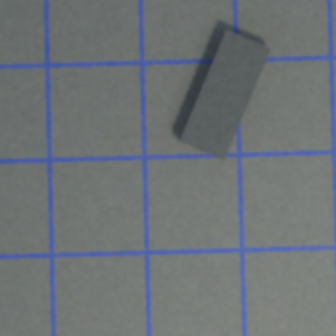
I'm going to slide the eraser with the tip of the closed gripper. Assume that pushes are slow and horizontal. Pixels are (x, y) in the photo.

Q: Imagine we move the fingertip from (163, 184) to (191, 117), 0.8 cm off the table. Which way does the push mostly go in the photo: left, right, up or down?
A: up

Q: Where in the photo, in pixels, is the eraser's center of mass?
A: (225, 95)

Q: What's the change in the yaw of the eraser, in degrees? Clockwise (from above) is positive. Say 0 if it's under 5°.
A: 10
